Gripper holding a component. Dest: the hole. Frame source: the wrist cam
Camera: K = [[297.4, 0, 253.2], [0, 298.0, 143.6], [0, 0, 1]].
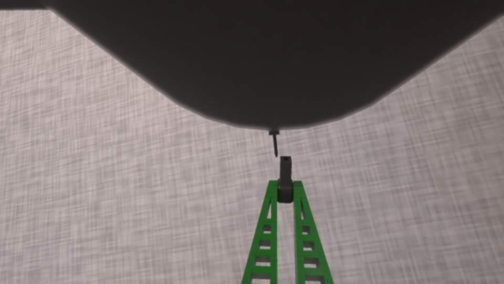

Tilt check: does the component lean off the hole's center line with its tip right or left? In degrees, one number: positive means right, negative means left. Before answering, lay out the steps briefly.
Tip at [276, 156]
10 mm back along its center line: [274, 139]
If it were straight, that would be at [276, 140]
The difference has a component of 2.0 px left
At about 1.8 px/mm, that's 2.0 / 1.8 = 1.1 mm
Its back end leans asin(1.1 / 10) = 6° that way, so its tip points right
So: +6
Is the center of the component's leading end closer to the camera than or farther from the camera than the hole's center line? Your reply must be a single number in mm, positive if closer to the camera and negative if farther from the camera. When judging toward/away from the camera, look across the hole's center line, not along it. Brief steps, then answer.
Tip at [276, 156], hole at [285, 158]
Gap along the axis ≈ 0.2 mm
Pushed straight in, it lands at [276, 157]
Its miss has a component of 1.3 px farther from the camera
Scale that way ≈ 0.72 px/mm
Offset = 1.3 / 0.72 = 1.8 mm
So: -1.8
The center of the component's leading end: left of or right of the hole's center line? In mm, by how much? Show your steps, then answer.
Tip at [276, 156], hole at [285, 158]
Gap along the axis ≈ 0.2 mm
Pushed straight in, it lands at [276, 157]
Its miss has a component of 9.4 px left
Scale that way ≈ 1.78 px/mm
Offset = 9.4 / 1.78 = 5.3 mm
So: 5.3 mm left
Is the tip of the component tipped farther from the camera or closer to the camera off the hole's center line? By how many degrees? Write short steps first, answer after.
Tip at [276, 156]
10 mm back along its center line: [274, 139]
If it were straight, that would be at [276, 140]
The difference has a component of 0.5 px farther from the camera
At about 0.63 px/mm, that's 0.5 / 0.63 = 0.8 mm
Its back end leans asin(0.8 / 10) = 5° that way, so its tip points closer to the camera
So: 5° closer
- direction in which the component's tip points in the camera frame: [0.11, 0.96, 0.27]
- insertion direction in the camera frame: [0.01, 0.93, 0.36]
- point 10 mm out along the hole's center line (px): [286, 141]
